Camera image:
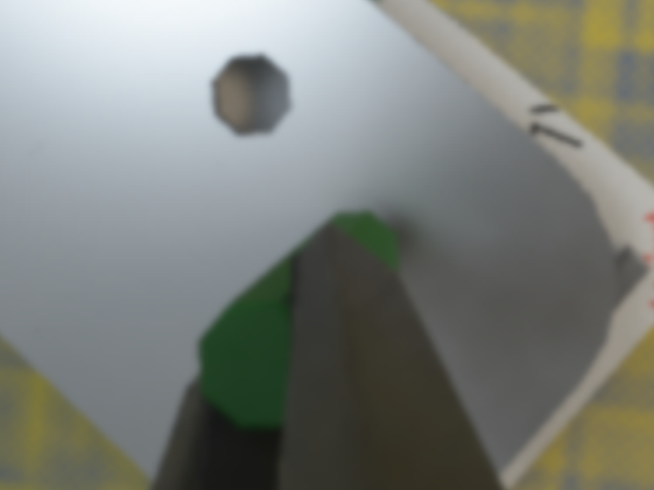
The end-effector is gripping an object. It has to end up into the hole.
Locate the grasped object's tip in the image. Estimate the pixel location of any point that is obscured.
[357, 252]
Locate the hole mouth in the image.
[250, 94]
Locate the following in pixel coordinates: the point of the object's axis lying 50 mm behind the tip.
[263, 359]
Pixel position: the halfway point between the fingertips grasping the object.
[292, 328]
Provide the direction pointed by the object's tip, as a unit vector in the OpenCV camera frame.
[0.18, 0.03, 0.98]
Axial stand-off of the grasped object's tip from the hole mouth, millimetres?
Hard to tell when looking along the axis: about 0 to 15 mm. A side view would settle it.
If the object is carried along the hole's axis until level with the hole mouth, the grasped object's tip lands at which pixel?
[365, 243]
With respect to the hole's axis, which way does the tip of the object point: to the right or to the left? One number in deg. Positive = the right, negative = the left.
0
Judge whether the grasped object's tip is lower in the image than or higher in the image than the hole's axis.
lower
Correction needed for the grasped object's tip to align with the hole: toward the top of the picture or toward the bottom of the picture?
up
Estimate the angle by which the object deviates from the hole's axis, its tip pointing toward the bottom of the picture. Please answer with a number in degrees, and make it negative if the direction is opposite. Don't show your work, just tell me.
0
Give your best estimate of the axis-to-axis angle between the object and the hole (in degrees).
0°
